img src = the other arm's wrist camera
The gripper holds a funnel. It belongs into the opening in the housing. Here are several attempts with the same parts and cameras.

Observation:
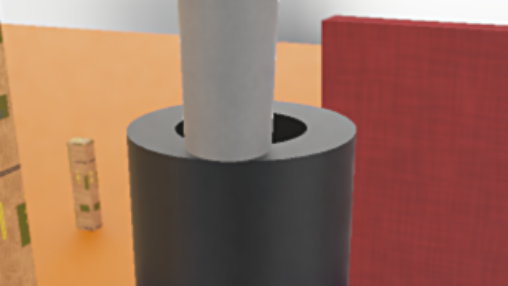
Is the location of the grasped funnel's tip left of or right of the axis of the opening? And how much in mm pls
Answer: 1.3 mm left
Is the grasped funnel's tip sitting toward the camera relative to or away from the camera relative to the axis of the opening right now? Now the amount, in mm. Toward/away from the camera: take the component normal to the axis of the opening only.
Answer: 7.9 mm toward
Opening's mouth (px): (241, 127)
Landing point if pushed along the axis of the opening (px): (228, 150)
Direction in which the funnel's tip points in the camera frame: [0.00, 0.83, 0.56]

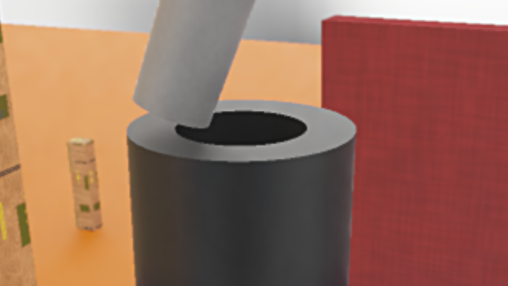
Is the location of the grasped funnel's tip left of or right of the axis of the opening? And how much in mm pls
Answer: 6.9 mm left
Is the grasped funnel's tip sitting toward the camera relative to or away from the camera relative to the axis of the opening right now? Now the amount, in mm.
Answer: 0.7 mm away
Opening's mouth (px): (241, 127)
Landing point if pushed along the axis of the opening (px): (171, 126)
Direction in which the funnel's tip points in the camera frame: [-0.34, 0.83, 0.44]

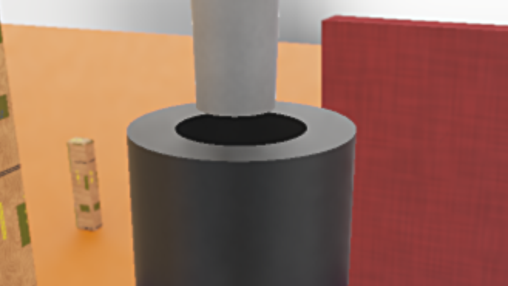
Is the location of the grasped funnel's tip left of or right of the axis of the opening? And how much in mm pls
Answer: 0.5 mm left
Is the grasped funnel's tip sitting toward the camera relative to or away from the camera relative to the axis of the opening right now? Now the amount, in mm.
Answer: 2.7 mm away
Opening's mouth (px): (241, 127)
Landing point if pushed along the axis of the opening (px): (235, 120)
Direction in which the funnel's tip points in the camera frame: [0.01, 0.87, 0.49]

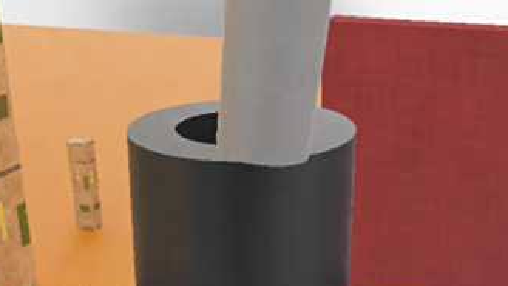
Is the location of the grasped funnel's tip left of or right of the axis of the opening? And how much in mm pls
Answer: 2.0 mm right
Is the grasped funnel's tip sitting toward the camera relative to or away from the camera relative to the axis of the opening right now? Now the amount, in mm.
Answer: 14.2 mm toward
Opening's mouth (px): (241, 127)
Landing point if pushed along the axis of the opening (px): (262, 170)
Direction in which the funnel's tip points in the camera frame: [-0.09, 0.87, 0.48]

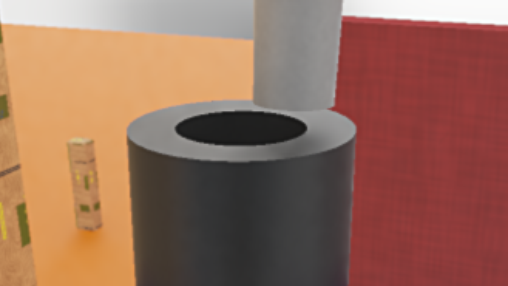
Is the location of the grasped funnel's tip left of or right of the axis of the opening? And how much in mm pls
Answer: 5.2 mm right
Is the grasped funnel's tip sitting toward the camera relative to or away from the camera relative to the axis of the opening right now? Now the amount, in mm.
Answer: 0.9 mm away
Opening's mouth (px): (241, 127)
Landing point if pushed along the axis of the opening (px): (292, 125)
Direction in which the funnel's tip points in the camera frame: [-0.02, 0.90, 0.44]

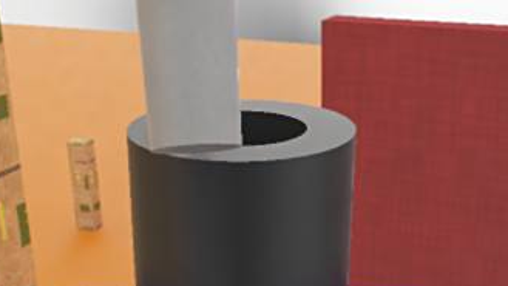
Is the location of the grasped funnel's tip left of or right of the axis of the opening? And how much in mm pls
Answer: 4.2 mm left
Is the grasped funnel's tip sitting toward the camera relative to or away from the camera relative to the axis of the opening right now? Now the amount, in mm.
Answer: 13.0 mm toward
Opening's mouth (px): (241, 127)
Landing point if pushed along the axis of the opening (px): (196, 167)
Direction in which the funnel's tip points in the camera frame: [0.06, 0.99, 0.14]

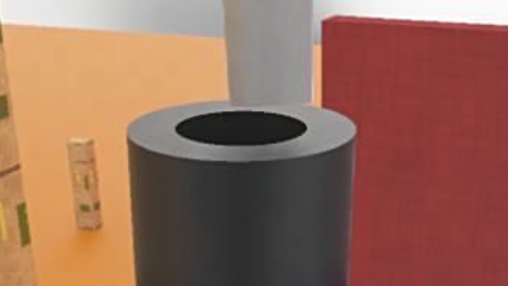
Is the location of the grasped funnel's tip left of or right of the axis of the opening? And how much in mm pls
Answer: 2.9 mm right
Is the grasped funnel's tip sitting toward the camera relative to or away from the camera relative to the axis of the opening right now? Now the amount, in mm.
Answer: 2.5 mm toward
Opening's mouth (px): (241, 127)
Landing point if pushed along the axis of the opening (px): (270, 134)
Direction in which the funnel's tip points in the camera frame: [0.05, 0.95, 0.31]

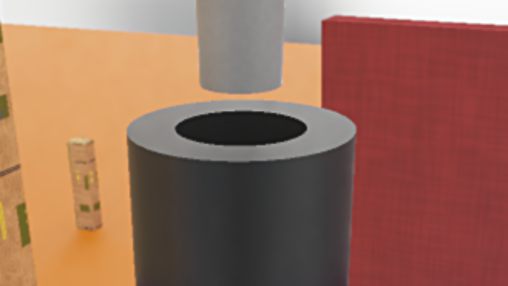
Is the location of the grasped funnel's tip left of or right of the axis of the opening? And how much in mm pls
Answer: 0.0 mm
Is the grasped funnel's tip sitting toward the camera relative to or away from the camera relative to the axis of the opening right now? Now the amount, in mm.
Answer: 0.0 mm
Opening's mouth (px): (241, 127)
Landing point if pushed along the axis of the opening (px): (241, 127)
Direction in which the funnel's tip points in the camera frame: [0.01, 0.87, 0.49]
